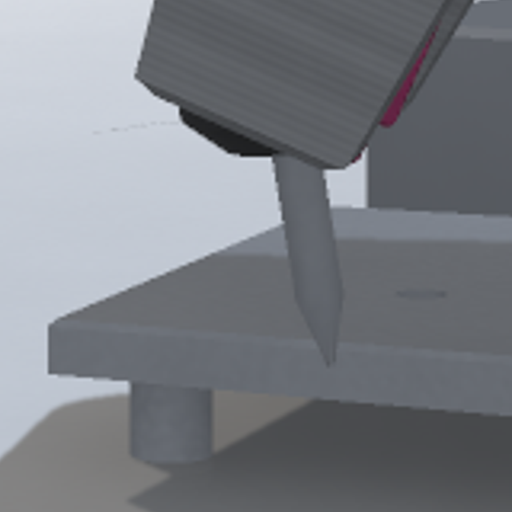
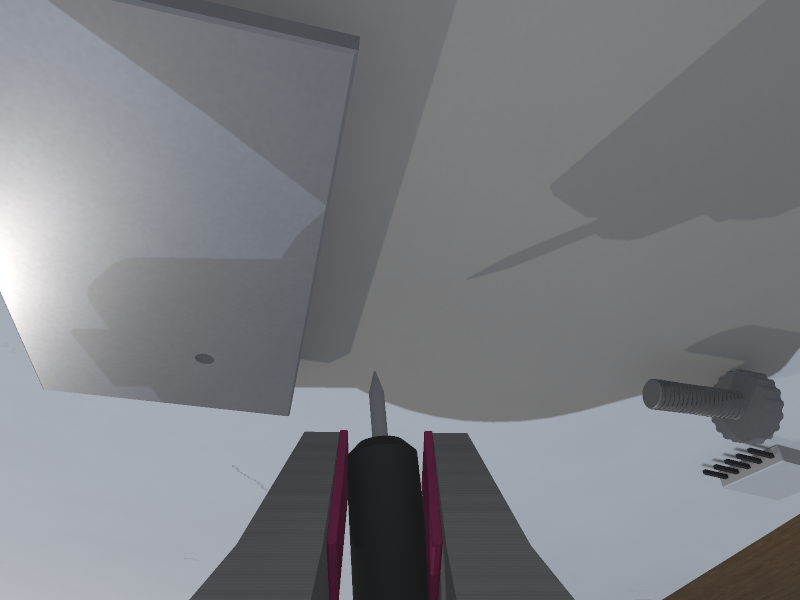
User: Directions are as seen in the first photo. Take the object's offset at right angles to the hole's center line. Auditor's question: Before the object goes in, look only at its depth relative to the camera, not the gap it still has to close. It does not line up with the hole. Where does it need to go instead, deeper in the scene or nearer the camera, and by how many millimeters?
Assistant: Deeper in the scene, 28.7 mm
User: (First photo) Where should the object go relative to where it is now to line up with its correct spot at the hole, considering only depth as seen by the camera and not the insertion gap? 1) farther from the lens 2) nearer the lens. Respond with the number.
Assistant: 1
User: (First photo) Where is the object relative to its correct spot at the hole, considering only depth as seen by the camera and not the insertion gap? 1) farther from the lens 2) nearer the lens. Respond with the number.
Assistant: 2
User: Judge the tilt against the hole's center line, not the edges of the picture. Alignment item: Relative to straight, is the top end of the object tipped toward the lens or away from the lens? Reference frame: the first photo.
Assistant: The top end is tipped 4.6° toward the lens.
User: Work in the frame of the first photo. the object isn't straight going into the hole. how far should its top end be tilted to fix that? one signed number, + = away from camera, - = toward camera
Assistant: +4.6°
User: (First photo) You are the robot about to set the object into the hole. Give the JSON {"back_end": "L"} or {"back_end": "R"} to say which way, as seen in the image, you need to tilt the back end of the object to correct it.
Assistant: {"back_end": "R"}
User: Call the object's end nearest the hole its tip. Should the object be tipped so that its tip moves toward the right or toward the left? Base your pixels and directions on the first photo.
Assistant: Its tip should move toward the left.
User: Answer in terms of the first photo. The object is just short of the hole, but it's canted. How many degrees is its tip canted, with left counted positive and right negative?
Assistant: -8.7°
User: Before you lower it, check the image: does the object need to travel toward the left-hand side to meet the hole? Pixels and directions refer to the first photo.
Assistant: No
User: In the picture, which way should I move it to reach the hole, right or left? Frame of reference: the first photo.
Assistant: right
